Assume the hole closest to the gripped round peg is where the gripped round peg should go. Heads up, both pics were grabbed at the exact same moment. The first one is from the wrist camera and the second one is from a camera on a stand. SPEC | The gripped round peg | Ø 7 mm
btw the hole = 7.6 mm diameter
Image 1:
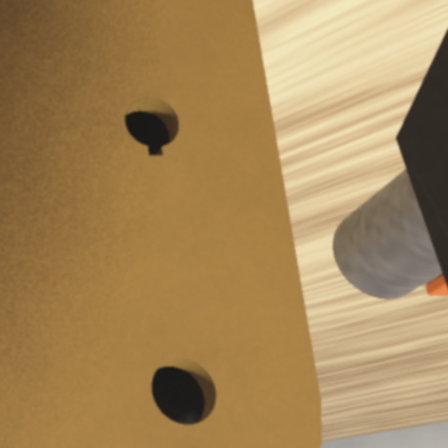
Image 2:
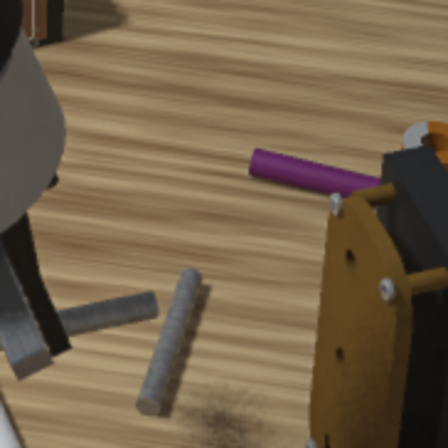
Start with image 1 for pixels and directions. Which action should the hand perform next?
It's lined up and straight, so slide it straight in.
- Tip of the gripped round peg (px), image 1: (377, 254)
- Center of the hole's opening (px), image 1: (183, 390)
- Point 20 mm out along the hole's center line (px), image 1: (238, 352)
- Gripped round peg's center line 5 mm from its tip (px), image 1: (406, 233)
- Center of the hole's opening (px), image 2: (351, 263)
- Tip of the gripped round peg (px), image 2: (154, 304)
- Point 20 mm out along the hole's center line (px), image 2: (278, 278)
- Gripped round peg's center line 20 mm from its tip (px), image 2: (78, 320)
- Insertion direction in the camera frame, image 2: [0.94, -0.15, 0.31]
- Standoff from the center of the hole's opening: 53.7 mm
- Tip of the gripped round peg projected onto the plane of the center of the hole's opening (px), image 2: (351, 263)
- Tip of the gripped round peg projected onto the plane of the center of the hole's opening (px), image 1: (183, 390)
